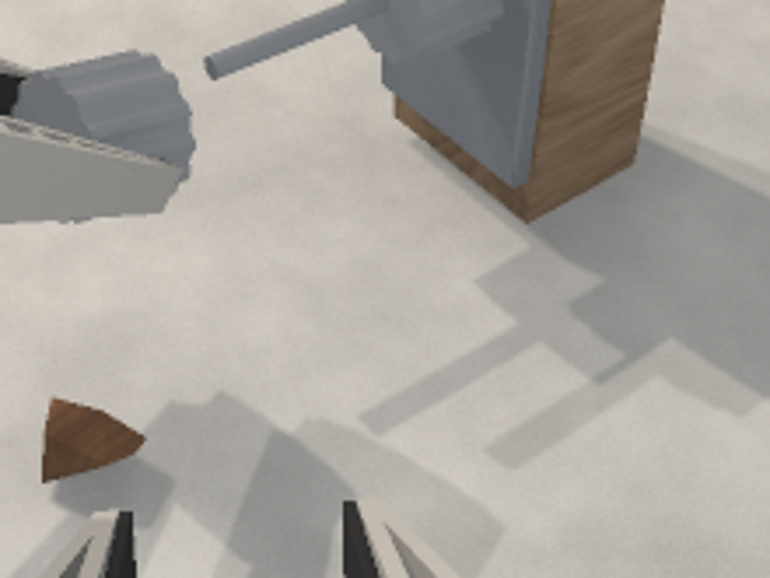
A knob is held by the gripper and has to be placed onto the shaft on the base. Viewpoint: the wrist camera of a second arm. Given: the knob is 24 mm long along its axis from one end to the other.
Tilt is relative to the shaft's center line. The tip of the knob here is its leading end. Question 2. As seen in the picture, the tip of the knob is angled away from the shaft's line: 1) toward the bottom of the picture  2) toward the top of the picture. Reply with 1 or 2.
1
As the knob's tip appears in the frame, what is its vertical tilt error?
Tip tilted down
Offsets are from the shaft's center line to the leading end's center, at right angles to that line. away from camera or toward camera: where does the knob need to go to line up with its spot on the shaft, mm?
toward camera, 5 mm
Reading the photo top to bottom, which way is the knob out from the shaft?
Toward the bottom
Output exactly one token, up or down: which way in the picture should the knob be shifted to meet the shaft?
up
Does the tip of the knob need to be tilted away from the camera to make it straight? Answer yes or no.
no
